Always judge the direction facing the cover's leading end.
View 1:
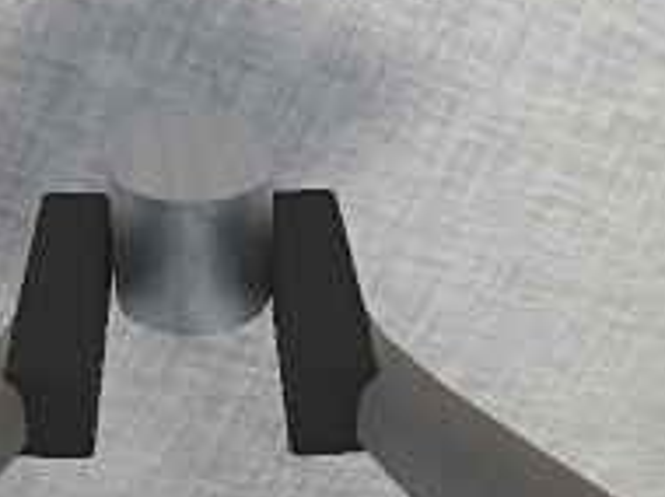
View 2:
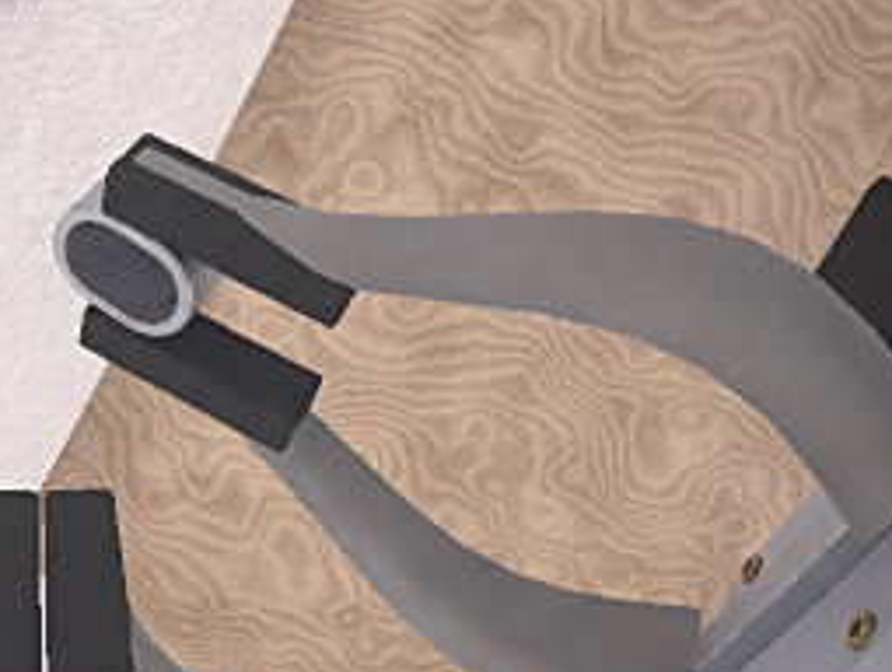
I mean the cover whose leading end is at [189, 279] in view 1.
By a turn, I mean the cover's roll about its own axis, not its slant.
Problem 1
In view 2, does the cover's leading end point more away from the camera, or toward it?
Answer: toward

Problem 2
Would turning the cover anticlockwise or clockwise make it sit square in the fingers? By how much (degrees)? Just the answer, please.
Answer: 7 degrees anticlockwise
